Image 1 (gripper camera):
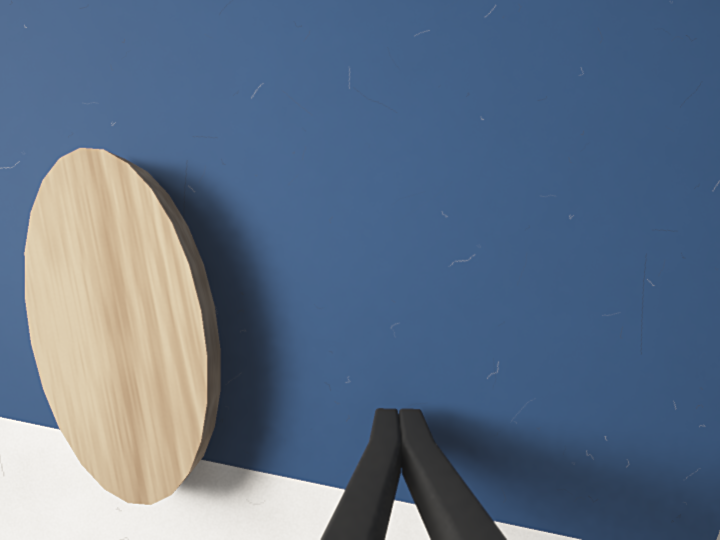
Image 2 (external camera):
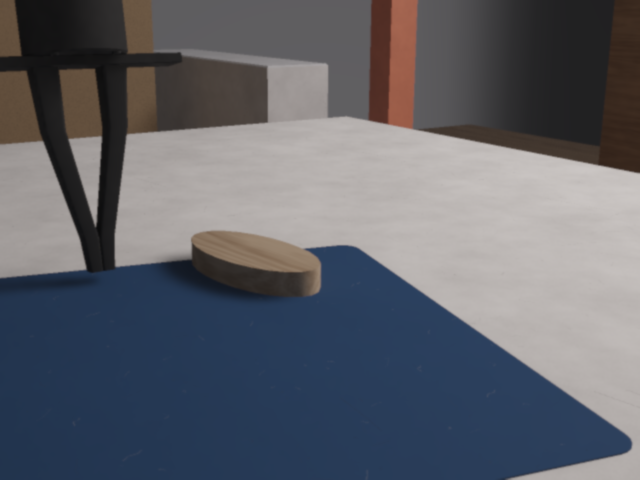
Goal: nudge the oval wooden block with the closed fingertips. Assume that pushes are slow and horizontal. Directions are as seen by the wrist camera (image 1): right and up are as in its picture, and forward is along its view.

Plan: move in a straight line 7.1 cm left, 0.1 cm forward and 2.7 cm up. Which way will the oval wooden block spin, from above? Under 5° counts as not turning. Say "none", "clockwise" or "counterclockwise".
none

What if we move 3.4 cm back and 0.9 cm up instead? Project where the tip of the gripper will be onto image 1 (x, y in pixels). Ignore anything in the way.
(407, 429)

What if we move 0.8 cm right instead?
(423, 425)
